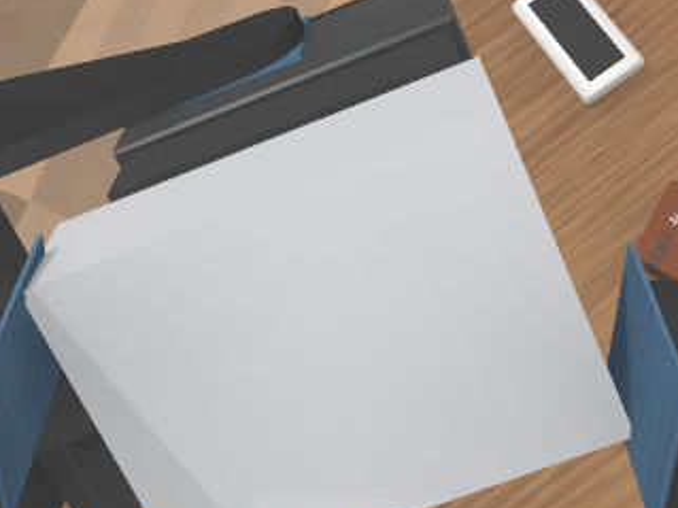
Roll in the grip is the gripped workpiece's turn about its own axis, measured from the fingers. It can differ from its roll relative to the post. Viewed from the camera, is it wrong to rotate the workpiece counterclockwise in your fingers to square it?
Yes
